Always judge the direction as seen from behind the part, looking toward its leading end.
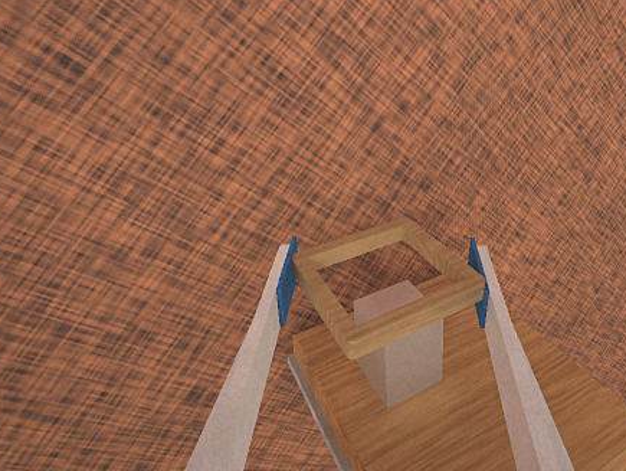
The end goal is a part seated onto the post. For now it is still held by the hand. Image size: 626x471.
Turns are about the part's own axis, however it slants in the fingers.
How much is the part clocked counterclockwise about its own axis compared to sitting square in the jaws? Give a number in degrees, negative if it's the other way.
30

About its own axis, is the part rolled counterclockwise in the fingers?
yes
